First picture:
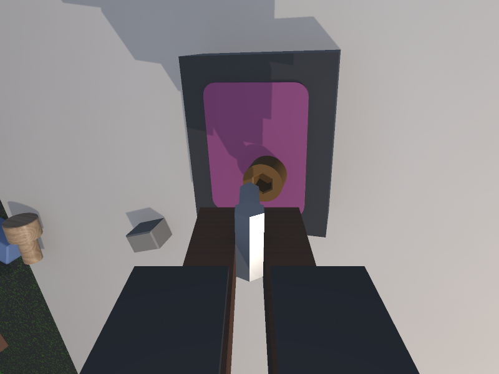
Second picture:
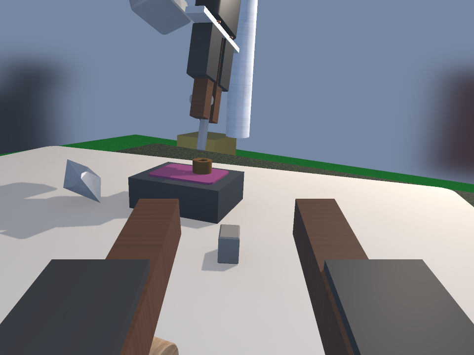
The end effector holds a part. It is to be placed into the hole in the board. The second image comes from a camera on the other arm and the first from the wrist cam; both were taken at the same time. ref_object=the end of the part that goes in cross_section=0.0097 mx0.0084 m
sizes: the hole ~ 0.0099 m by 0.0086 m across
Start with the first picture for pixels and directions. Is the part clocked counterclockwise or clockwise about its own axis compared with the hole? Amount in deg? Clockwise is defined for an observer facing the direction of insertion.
Clockwise, 2 degrees

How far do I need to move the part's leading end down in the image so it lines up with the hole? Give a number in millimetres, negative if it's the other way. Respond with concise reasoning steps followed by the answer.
Tip at (249, 190), hole at (262, 183)
Gap along the axis ≈ 10.5 mm
Pushed straight in, it lands at (255, 181)
Its miss has a component of 0.8 px up in the image
Scale that way ≈ 1.91 px/mm
Offset = 0.8 / 1.91 = 0.4 mm
Final answer: 0.4

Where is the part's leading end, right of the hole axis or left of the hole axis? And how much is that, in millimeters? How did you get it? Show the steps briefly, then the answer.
Tip at (249, 190), hole at (262, 183)
Gap along the axis ≈ 10.5 mm
Pushed straight in, it lands at (255, 181)
Its miss has a component of 6.9 px left
Scale that way ≈ 2.04 px/mm
Offset = 6.9 / 2.04 = 3.4 mm
Final answer: Left, 3.4 mm

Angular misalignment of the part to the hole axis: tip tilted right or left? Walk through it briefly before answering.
Tip at (249, 190)
50 mm back along its center line: (249, 258)
If it were straight, that would be at (206, 256)
The difference has a component of 41.4 px right
At about 3.07 px/mm, that's 41.4 / 3.07 = 13.5 mm
Its tail end leans asin(13.5 / 50) = 16° that way, so its tip points left
Final answer: Left
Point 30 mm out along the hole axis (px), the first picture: (244, 213)
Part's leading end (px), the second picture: (200, 150)
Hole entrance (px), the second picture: (202, 160)
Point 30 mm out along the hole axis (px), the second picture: (202, 130)
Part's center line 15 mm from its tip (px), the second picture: (202, 135)
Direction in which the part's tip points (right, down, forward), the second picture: [-0.13, 0.99, 0.01]
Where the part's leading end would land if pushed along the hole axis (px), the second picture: (200, 160)
